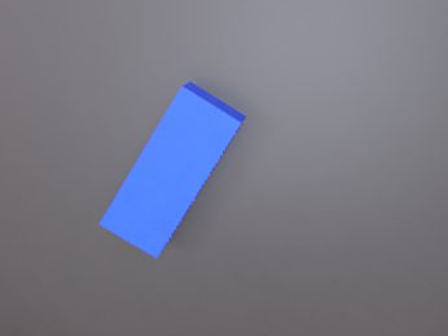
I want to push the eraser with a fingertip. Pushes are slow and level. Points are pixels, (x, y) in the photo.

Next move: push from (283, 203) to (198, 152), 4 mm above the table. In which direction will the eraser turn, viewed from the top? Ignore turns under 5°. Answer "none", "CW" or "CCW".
CCW
